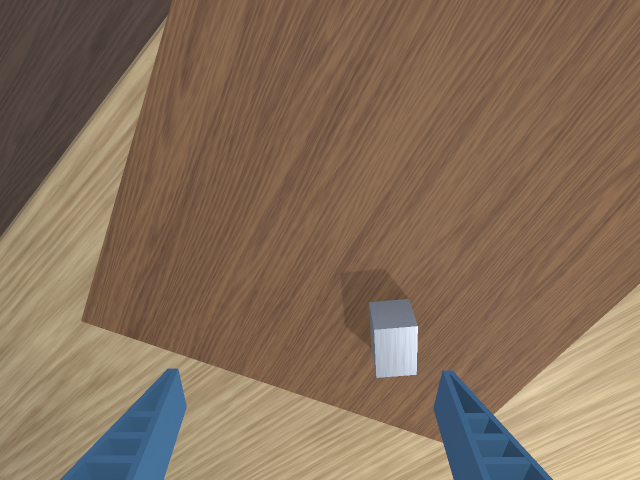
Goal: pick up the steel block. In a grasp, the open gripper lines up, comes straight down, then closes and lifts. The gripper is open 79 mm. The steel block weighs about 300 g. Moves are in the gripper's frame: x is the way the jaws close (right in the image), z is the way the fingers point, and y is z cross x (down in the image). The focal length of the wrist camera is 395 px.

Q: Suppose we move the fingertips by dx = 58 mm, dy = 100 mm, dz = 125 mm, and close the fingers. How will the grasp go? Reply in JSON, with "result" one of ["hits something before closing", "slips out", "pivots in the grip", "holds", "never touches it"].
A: {"result": "holds"}

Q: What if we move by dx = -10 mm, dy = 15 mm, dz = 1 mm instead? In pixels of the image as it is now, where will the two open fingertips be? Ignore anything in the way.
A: (158, 417) and (398, 418)
